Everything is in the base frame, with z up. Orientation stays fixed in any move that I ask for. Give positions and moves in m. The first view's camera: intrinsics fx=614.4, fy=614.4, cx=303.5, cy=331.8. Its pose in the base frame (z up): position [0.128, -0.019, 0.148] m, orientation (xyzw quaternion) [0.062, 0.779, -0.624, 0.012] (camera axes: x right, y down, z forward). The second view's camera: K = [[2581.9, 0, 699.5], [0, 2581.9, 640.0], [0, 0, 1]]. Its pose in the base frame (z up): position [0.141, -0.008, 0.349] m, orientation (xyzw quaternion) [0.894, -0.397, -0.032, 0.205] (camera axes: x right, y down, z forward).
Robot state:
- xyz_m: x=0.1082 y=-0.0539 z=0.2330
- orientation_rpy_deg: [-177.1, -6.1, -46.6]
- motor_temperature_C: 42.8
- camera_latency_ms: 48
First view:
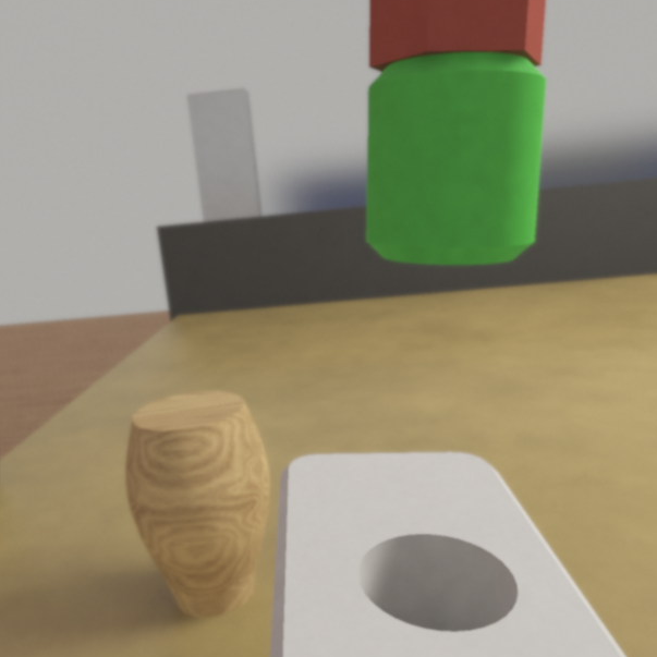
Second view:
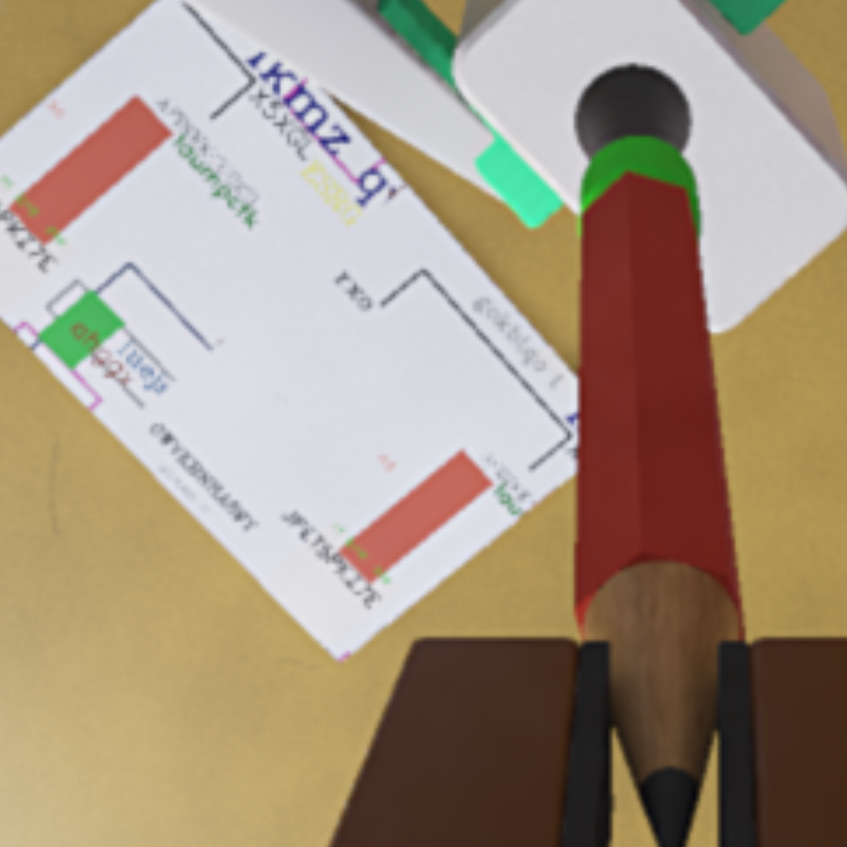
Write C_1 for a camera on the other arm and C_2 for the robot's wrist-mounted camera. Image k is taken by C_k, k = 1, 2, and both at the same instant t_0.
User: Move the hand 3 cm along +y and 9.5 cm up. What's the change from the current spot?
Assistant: x=0.0000 y=0.0300 z=0.0950
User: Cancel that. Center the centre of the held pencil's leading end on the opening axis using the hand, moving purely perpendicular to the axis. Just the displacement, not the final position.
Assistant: x=-0.0002 y=0.0001 z=0.0000
